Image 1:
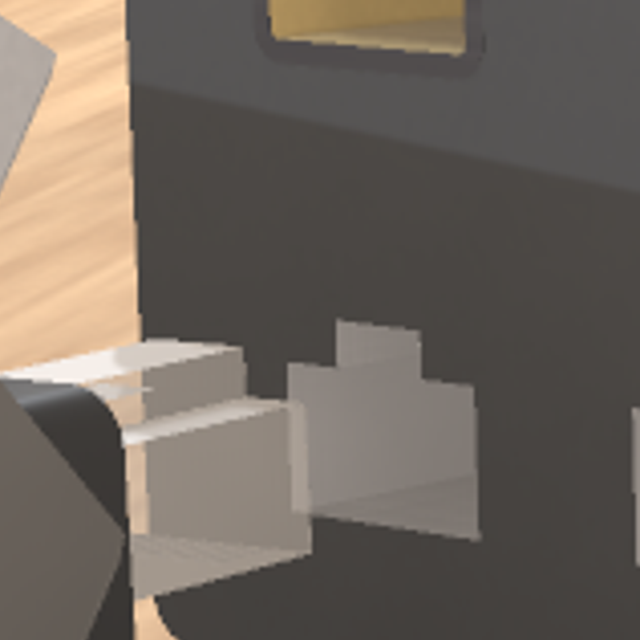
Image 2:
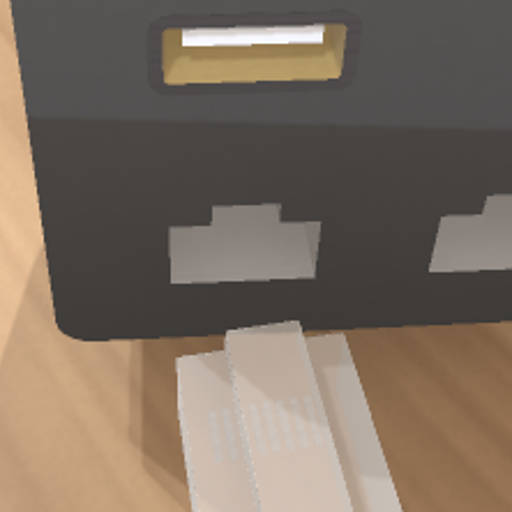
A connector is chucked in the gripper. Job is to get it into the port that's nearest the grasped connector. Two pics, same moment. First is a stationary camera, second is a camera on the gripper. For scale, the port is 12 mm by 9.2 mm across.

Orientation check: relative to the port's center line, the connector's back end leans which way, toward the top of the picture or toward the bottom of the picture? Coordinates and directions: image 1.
Down
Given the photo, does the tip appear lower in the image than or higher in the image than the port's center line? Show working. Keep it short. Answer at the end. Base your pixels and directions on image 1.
Tip at [209, 466], port at [381, 450]
Gap along the axis ≈ 10.5 mm
Pushed straight in, it lands at [381, 433]
Its miss has a component of 16.8 px toward the top of the picture
Scale that way ≈ 22.19 px/mm
Offset = 16.8 / 22.19 = 0.8 mm
So: Higher
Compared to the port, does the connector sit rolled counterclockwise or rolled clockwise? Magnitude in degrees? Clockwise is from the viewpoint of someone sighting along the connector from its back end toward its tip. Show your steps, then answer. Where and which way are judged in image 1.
Across its tip, its midline runs from [204, 367] to [215, 565]
Matched to the port, that would run from [204, 367] to [214, 565]
So it's rolled about 0°
So: 0°
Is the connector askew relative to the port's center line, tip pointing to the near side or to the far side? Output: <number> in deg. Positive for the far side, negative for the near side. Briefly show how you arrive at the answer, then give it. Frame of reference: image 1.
If it were straight, the connector would be seen about 48° from end-on
It's seen about 42° from end-on
Its back end leans 48 - 42 = 6° to the near side, so its tip points to the far side
So: +6
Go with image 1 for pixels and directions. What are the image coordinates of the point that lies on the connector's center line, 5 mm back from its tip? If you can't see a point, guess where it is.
[132, 485]
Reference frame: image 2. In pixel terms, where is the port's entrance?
[244, 253]
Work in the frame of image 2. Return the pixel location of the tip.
[258, 370]
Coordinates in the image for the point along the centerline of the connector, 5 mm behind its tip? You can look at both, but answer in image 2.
[275, 442]
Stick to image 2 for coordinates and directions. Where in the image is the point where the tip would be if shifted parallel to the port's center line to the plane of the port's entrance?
[244, 247]
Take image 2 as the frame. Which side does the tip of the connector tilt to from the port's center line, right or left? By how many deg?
Left, 6°
